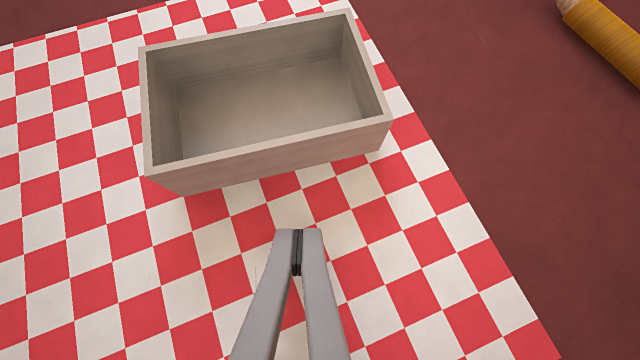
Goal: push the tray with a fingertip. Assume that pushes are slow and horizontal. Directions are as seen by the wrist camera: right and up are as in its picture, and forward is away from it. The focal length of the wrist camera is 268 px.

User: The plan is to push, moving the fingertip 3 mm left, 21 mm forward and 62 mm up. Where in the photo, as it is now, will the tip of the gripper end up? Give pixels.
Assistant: (297, 122)

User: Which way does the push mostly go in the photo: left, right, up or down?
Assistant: up

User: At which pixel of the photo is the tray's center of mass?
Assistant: (267, 107)

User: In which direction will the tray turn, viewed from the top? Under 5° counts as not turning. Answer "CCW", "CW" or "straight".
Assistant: CCW
